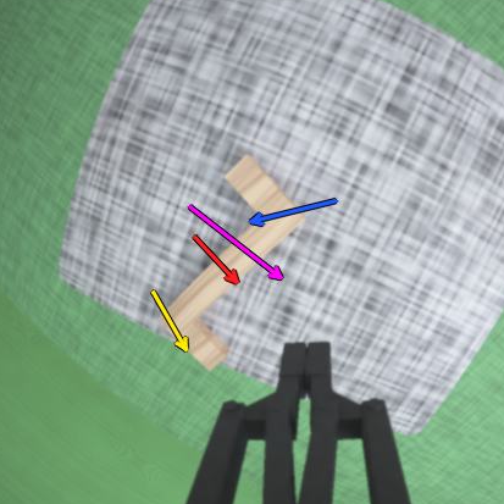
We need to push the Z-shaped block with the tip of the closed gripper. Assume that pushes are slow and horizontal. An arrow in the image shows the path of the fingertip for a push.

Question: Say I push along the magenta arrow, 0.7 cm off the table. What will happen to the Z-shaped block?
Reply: It slides, and turns clockwise by about 30° (seen from above).
